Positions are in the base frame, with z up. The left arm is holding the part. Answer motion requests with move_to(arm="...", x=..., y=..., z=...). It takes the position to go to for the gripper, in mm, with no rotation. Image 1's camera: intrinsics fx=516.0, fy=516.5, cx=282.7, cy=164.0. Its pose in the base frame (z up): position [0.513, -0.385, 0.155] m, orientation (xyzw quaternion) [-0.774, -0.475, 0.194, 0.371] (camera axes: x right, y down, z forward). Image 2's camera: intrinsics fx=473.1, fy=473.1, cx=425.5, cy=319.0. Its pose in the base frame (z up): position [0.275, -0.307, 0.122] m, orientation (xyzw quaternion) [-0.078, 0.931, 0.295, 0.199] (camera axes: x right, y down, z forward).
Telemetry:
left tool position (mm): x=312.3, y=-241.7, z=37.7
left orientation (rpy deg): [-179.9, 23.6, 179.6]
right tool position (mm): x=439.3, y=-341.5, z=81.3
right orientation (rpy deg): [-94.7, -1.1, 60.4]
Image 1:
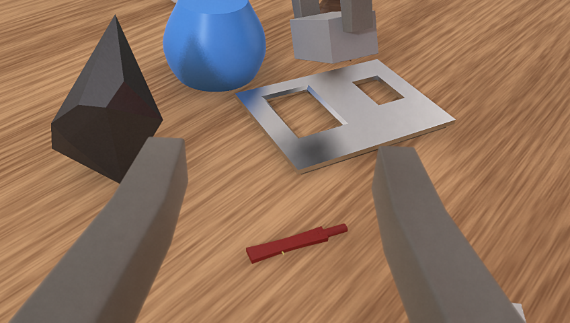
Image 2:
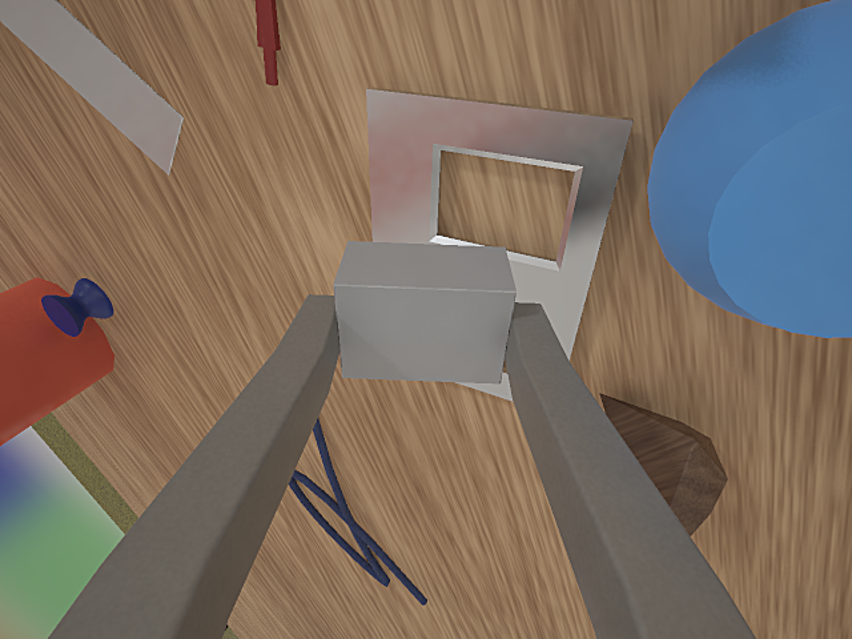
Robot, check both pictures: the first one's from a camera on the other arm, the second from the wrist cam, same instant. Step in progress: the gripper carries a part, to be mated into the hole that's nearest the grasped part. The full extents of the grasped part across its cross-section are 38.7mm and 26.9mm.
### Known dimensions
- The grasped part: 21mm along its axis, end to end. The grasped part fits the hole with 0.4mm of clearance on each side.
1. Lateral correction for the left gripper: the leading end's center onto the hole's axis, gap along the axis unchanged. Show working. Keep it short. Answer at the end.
Now at x=312.3, y=-241.7, z=37.7
Move by x=-7.4, y=-11.3, z=0.0
x: 312.3 - 7.4 = 304.9
y: -241.7 - 11.3 = -253.0
z: 37.7 + 0.0 = 37.7
Answer: move_to(arm="left", x=304.9, y=-253.0, z=37.7)
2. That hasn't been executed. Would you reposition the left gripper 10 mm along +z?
move_to(arm="left", x=312.3, y=-241.7, z=47.7)
